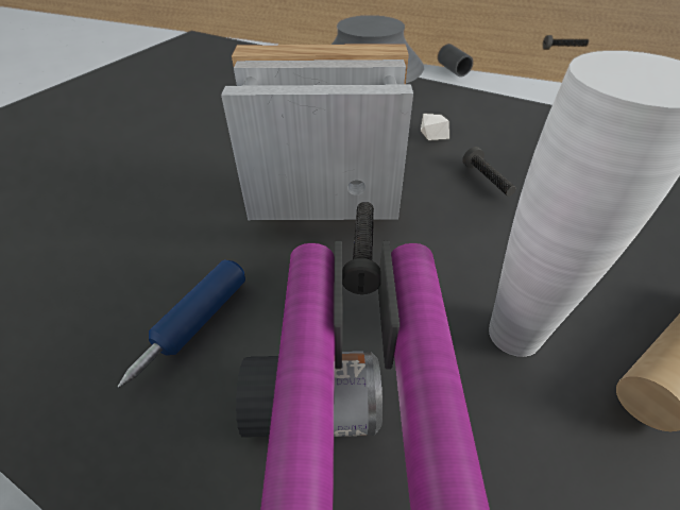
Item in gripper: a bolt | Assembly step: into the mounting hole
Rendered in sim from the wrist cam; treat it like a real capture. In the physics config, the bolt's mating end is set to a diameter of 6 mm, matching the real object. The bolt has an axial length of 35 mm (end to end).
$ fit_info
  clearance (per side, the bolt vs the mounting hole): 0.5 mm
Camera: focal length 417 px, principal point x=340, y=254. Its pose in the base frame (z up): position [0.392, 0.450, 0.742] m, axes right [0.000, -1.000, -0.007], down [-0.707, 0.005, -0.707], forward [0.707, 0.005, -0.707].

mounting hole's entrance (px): x=356, y=187
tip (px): x=365, y=208
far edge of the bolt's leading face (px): x=365, y=214
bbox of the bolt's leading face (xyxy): [356, 201, 373, 214]
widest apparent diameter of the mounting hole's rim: 18 px
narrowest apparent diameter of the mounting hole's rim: 15 px
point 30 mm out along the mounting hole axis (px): x=359, y=241
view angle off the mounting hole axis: 36°
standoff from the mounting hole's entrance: 0.0171 m
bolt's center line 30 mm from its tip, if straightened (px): x=369, y=272
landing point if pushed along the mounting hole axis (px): x=363, y=179

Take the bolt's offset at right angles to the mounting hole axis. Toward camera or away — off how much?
3.6 mm toward the camera.

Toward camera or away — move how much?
3.6 mm away from the camera.

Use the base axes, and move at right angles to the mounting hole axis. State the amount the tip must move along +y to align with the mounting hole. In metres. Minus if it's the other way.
0.0025

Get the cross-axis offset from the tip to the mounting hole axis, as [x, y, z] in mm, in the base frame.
[0.0, 2.5, -3.8]

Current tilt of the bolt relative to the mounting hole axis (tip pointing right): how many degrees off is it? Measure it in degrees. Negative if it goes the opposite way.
4

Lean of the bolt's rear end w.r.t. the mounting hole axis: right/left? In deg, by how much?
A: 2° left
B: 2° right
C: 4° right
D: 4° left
D

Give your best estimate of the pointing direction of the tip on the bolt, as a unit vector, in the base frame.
[1.00, -0.08, -0.04]

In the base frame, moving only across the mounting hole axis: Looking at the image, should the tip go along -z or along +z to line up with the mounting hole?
-z

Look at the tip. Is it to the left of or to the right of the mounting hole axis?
right

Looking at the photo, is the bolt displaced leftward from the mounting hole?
No
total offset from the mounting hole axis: 0.0045 m
